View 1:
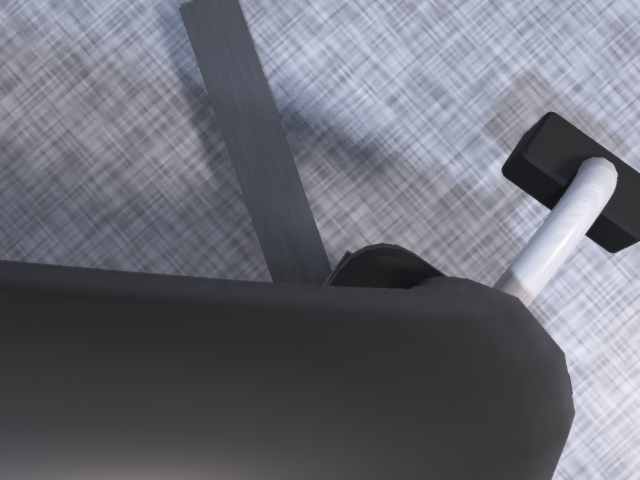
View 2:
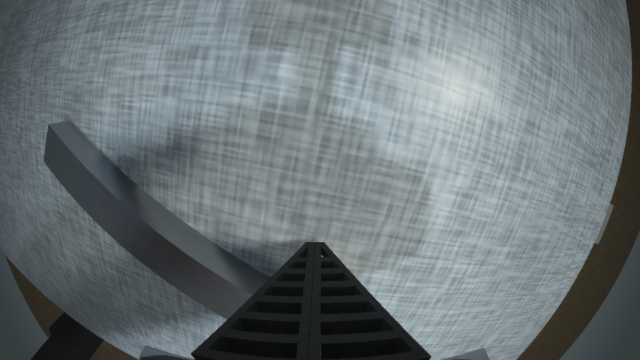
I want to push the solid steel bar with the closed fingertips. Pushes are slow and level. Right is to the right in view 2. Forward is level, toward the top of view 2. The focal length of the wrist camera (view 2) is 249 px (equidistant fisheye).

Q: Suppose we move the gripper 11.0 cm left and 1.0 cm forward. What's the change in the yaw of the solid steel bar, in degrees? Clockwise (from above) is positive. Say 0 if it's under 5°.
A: 0

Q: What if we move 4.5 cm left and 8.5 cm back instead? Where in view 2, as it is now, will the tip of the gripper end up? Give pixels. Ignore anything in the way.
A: (253, 339)
